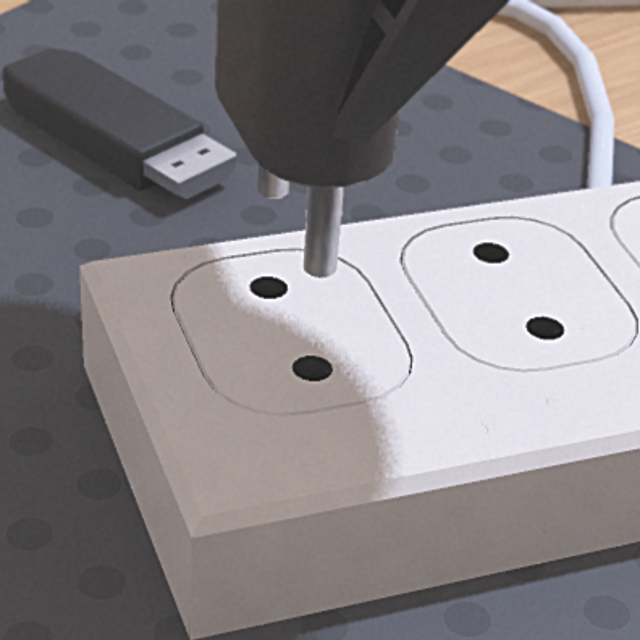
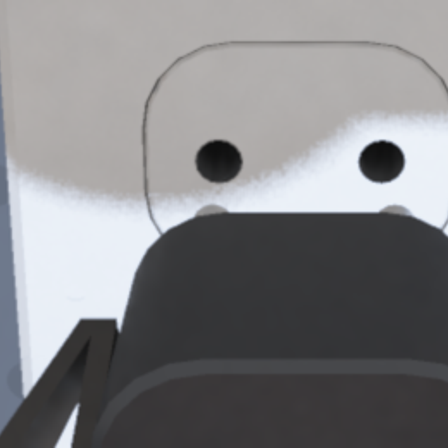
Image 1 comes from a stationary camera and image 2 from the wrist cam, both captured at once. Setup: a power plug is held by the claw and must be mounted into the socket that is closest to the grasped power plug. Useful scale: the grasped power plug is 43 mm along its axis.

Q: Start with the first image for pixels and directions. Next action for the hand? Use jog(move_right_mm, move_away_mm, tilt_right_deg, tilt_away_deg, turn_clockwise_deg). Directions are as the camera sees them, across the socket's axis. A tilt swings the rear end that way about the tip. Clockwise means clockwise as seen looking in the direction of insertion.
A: jog(0.0, -0.4, 0, 0, 0)
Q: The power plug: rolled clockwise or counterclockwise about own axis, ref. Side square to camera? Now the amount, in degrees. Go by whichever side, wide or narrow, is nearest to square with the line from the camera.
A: 21 deg counterclockwise
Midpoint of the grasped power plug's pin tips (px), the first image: (295, 230)
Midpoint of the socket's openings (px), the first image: (289, 326)
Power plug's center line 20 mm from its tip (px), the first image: (304, 96)
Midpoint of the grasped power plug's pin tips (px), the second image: (303, 221)
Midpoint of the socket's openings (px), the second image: (300, 161)
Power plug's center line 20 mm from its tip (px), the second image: (304, 317)
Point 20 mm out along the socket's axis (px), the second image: (299, 238)
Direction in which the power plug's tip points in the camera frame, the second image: [0.00, -0.30, 0.96]
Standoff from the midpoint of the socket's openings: 0.016 m
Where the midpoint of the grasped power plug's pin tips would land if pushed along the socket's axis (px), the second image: (303, 162)
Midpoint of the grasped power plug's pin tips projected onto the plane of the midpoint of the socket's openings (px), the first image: (289, 324)
